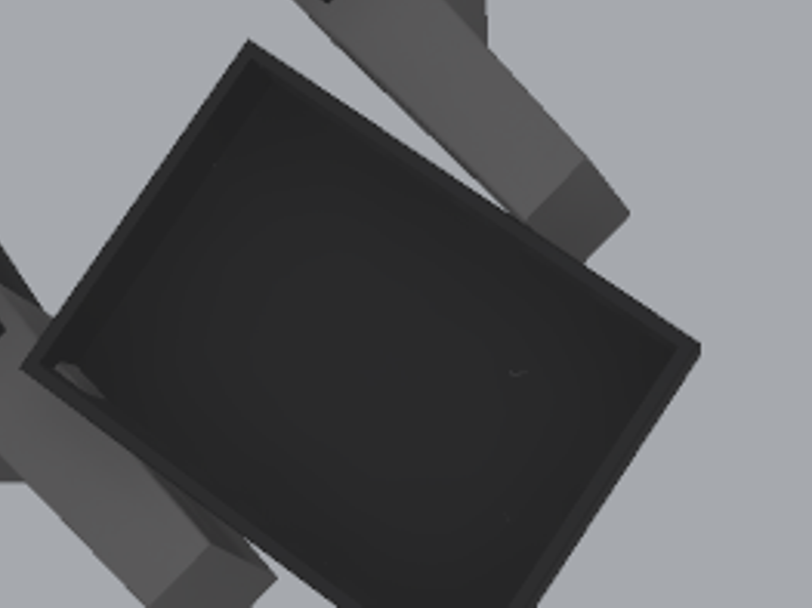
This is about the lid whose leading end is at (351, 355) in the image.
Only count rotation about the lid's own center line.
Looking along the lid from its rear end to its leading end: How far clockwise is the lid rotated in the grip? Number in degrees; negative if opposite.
10
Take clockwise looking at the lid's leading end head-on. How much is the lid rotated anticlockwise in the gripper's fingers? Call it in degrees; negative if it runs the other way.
10
